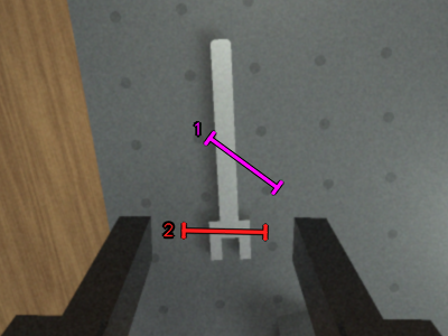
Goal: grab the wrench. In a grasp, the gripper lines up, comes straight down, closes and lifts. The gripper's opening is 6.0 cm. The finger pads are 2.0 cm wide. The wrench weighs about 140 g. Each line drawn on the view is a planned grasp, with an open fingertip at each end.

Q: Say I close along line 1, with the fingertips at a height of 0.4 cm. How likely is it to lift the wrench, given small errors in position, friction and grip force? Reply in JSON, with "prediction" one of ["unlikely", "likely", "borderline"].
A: {"prediction": "unlikely"}
